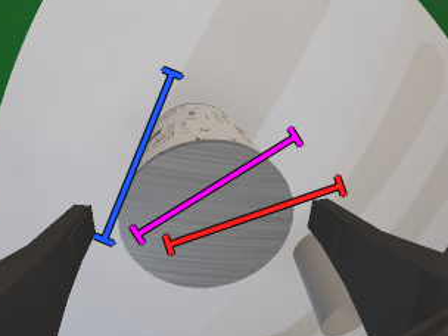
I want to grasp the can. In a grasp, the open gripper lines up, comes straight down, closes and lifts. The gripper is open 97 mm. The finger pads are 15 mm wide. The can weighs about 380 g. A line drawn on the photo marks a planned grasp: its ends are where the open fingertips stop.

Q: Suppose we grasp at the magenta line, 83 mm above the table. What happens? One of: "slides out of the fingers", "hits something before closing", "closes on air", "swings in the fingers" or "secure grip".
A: secure grip
